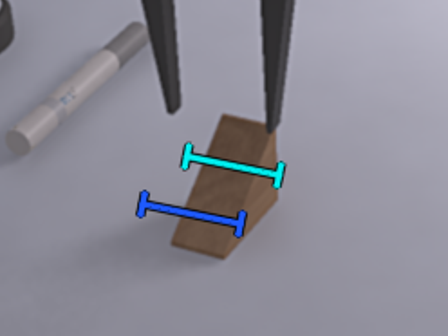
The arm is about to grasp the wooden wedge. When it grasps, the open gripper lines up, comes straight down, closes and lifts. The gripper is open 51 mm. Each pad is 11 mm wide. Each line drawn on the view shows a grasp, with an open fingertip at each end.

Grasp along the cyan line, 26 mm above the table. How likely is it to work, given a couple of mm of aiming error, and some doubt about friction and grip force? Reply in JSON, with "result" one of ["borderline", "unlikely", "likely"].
{"result": "likely"}
